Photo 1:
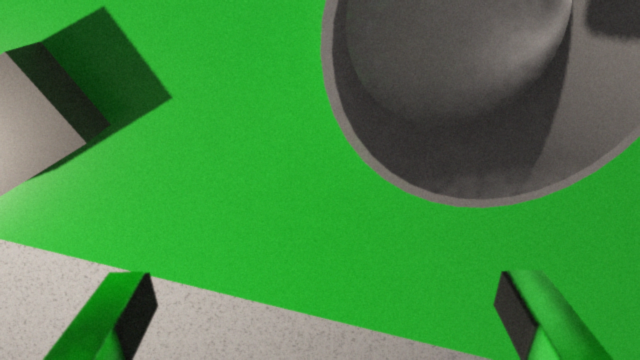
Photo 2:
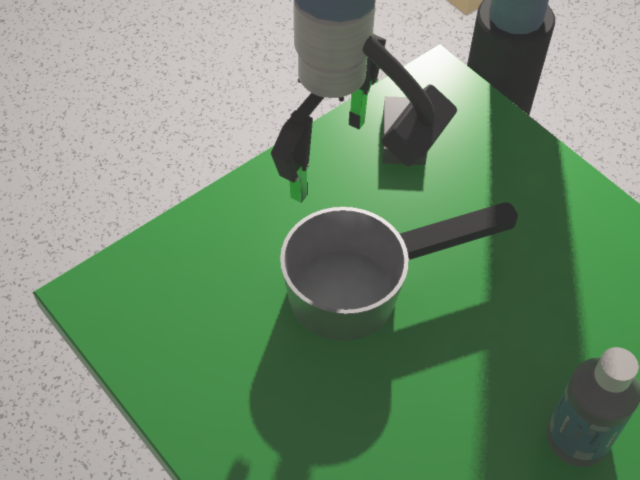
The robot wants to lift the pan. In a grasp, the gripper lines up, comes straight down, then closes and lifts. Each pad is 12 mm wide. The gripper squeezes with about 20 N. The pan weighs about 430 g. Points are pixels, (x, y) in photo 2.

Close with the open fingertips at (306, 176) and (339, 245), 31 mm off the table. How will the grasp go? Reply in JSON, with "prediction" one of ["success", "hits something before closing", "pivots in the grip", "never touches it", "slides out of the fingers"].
{"prediction": "success"}

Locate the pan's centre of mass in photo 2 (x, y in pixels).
(351, 277)
